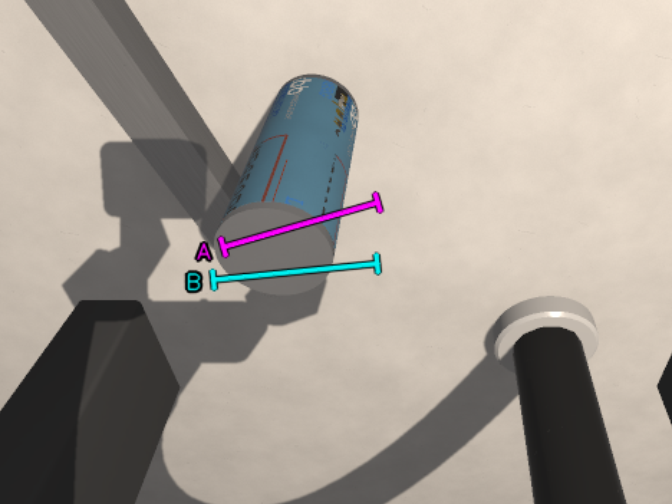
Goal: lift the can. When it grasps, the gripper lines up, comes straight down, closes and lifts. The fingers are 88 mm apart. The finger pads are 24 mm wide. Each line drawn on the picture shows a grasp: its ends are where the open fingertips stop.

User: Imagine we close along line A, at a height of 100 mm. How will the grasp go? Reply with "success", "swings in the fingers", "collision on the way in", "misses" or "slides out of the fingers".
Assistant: success
